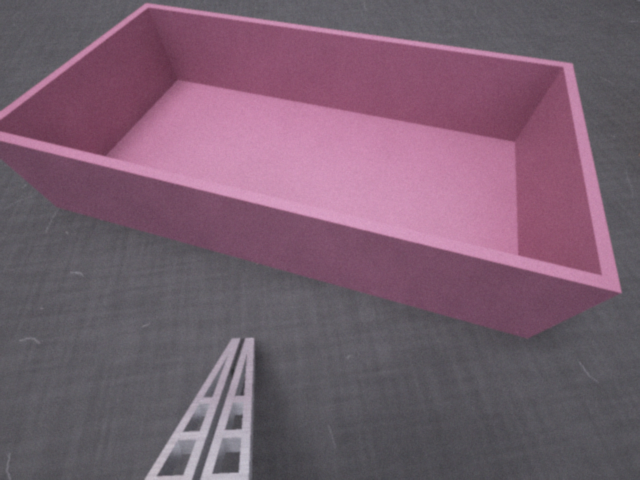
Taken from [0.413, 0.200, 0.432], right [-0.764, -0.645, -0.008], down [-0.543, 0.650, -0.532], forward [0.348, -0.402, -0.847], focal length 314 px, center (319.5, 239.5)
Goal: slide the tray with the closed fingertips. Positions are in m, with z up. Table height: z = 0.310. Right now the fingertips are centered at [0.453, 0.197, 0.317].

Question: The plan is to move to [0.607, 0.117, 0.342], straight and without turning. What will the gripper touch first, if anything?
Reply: The tray

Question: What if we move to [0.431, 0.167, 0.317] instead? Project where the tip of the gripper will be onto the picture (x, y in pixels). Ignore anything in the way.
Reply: [342, 319]

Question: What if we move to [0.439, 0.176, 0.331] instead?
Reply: [309, 312]

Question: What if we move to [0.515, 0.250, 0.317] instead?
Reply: [16, 346]

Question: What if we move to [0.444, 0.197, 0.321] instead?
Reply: [258, 356]
